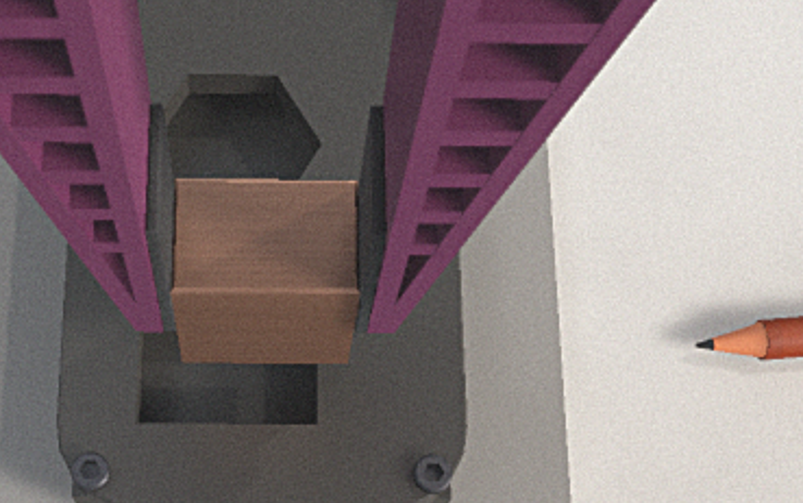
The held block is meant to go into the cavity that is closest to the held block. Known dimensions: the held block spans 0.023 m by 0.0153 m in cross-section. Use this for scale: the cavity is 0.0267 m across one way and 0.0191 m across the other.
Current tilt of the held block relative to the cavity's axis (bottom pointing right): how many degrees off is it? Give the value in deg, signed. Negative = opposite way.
0.0

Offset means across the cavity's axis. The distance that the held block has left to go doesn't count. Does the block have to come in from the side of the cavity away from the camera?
Yes

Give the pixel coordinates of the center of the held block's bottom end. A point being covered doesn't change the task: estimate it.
(265, 313)

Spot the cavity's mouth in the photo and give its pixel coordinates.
(227, 363)

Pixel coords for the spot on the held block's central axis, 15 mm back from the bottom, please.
(265, 269)

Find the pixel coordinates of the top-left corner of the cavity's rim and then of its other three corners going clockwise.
(140, 303), (316, 304), (317, 424), (135, 423)

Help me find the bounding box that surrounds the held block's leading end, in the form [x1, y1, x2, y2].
[185, 266, 344, 361]

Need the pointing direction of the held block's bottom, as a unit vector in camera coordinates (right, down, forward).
[-0.01, 0.30, 0.95]

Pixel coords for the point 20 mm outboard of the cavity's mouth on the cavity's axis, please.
(223, 311)

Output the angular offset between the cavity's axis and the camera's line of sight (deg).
20.4°

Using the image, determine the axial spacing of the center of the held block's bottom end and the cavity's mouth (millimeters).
12.0 mm

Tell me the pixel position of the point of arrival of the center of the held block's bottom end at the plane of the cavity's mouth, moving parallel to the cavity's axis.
(265, 344)

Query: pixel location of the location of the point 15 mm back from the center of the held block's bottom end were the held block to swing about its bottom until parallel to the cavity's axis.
(265, 269)

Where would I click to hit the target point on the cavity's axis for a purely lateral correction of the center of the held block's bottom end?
(225, 333)
